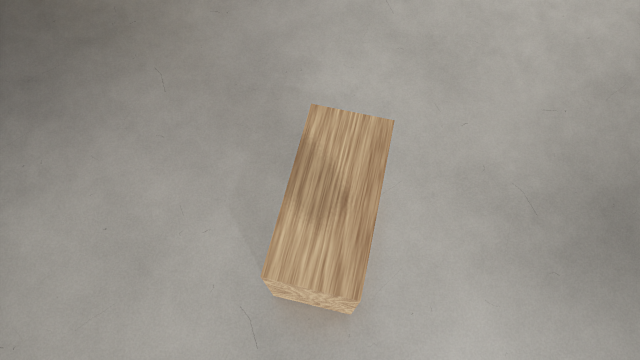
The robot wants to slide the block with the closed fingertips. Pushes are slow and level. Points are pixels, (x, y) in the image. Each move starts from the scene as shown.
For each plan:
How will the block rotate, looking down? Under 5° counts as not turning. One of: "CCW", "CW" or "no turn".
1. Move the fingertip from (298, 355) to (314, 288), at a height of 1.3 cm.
no turn
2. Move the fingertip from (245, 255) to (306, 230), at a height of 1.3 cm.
CCW
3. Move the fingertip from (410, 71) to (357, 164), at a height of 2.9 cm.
no turn
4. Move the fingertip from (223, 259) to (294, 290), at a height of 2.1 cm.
CCW
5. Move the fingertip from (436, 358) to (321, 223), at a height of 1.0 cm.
CW
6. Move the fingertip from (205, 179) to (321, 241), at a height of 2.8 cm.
CCW
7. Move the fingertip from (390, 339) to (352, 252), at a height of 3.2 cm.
CW
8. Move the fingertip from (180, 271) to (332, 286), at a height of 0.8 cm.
CCW
